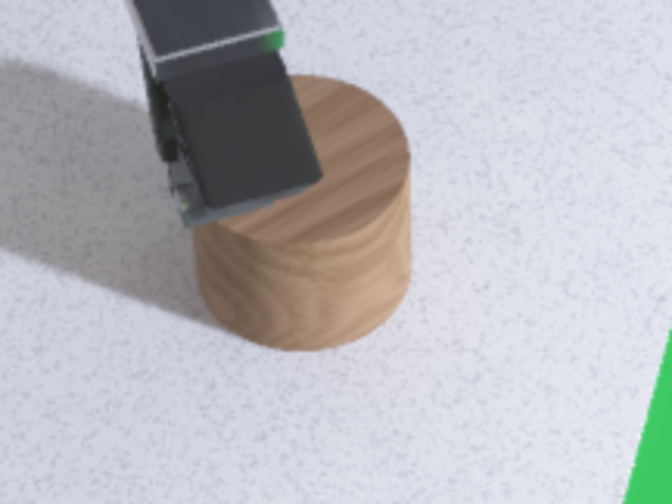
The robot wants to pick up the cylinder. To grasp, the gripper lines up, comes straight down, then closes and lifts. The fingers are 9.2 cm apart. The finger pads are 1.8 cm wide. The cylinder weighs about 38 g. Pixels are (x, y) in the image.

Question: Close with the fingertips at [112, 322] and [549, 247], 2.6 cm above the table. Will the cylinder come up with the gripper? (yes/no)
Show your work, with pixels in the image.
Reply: Way in: clear.
The fingers overlap it by 1.0 cm from their tips.
They only catch its edge, so the first finger pushes it aside.
Answer: no
